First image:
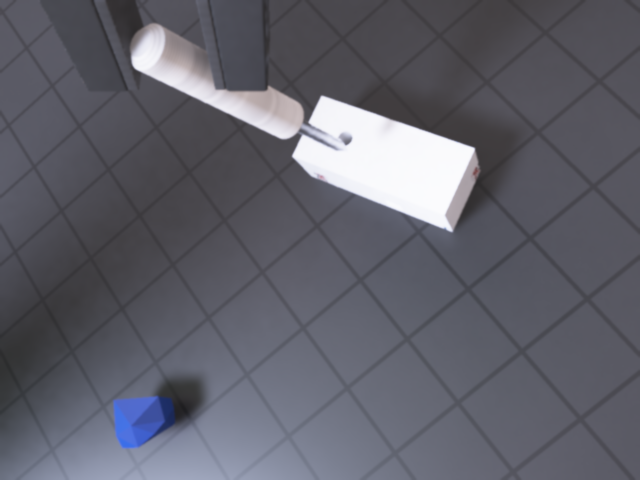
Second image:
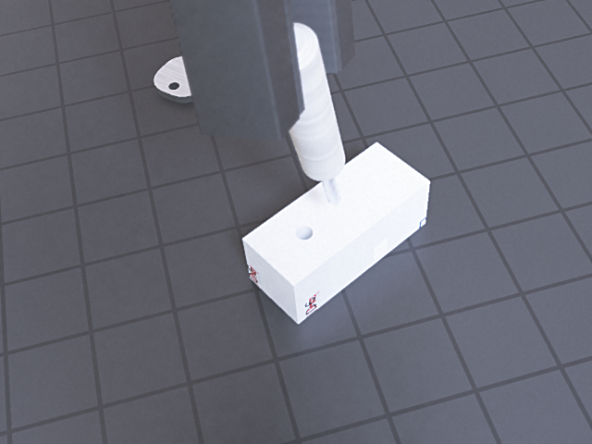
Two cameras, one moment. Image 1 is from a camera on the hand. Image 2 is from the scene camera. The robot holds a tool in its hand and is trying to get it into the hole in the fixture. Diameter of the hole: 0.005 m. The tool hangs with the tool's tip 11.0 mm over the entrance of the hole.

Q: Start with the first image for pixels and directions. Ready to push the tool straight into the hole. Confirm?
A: Not yet. Swing the tool's rear end 18 degrees to the right, pivoting on its bottom. Shift the tool 3.6 mm to the left and 8.4 mm toward the top of the picture. Then slide it straight in.
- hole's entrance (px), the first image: [345, 138]
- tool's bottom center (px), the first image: [347, 150]
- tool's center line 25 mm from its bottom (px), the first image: [295, 123]
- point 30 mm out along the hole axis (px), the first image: [315, 98]
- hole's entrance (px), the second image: [304, 232]
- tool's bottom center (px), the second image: [336, 206]
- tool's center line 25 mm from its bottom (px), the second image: [325, 166]
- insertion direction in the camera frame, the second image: [0.05, 0.61, 0.79]
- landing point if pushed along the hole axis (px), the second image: [337, 231]
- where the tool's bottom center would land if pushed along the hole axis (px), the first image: [356, 163]
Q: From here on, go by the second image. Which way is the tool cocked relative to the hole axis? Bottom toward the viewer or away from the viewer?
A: away
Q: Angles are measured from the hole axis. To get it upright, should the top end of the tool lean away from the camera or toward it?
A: away
